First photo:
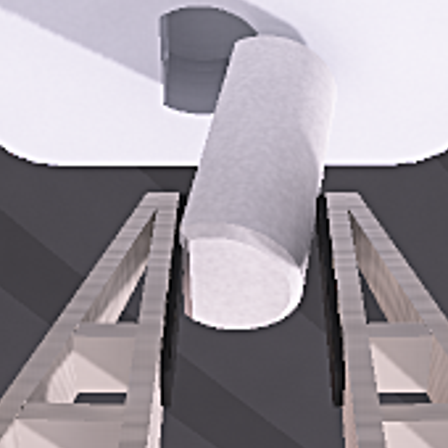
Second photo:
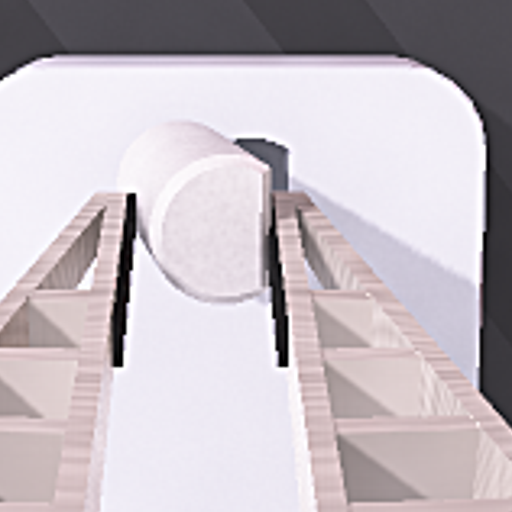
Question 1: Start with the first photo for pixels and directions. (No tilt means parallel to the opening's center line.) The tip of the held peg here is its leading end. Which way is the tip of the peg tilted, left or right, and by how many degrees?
Right, 10 degrees
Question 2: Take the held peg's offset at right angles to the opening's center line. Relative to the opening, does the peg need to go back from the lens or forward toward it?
Forward toward the lens, 2.6 mm.
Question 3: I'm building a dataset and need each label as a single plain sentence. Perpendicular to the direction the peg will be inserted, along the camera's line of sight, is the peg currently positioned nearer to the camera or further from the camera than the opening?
It is positioned further from the camera.
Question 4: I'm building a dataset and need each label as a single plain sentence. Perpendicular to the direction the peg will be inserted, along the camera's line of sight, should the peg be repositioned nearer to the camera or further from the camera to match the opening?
It should be repositioned nearer to the camera.
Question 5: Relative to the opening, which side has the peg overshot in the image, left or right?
Right
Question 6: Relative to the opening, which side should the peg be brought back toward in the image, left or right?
Left
